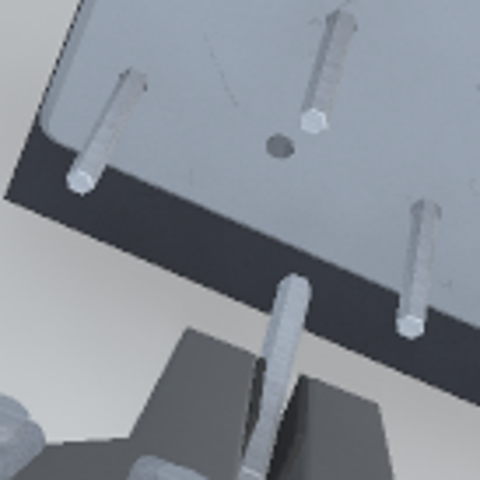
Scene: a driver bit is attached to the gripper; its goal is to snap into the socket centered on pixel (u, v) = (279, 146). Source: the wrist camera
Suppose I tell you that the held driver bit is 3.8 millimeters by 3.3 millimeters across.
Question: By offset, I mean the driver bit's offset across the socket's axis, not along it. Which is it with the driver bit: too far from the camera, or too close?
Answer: Too close to the camera, 9.7 mm.

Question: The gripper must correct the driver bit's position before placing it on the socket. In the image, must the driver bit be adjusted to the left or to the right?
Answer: To the left

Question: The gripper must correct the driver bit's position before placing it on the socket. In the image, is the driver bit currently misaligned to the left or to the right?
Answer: To the right
